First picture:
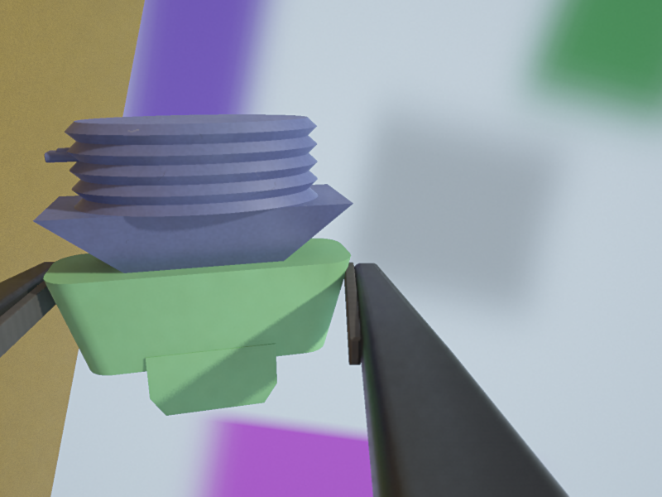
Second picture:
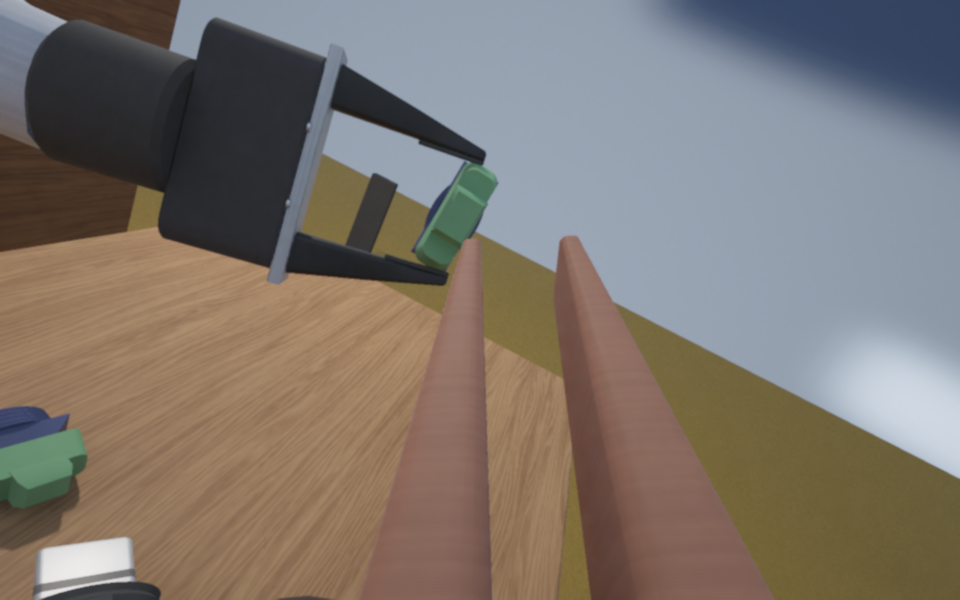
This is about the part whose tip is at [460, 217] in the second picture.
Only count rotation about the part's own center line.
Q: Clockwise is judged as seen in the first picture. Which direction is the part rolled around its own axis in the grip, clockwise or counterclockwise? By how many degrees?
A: counterclockwise, 14°
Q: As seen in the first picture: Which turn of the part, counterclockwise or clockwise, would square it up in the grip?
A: clockwise
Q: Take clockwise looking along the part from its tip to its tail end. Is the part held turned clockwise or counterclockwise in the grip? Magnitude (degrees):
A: clockwise, 14°
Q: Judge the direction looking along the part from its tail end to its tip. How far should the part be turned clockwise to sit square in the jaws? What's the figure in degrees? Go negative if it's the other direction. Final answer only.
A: 14
